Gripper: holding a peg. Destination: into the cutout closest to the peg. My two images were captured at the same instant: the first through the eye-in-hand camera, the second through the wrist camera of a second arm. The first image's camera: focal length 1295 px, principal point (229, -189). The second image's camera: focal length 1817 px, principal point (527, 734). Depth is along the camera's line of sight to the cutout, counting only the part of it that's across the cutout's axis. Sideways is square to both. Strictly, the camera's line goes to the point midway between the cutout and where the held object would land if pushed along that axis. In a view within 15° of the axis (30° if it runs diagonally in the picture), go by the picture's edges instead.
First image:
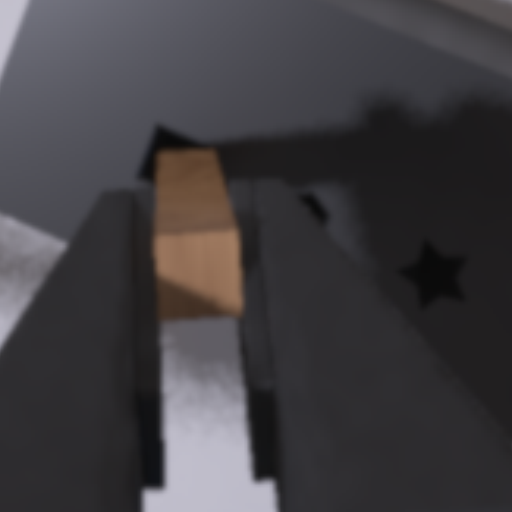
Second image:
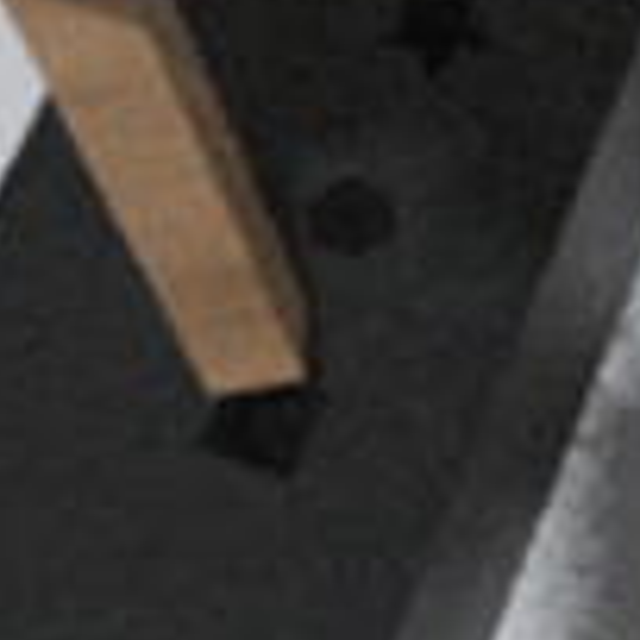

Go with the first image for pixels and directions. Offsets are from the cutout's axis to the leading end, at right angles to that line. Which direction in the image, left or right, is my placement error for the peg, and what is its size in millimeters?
Right, 3.2 mm
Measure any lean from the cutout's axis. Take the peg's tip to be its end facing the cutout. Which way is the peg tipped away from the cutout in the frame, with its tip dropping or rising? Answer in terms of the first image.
dropping
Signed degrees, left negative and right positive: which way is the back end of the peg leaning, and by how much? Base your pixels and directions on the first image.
+11°
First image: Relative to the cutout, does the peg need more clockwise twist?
Yes.
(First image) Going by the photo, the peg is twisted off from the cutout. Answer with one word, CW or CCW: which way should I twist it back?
CW
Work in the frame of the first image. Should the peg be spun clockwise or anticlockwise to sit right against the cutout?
clockwise
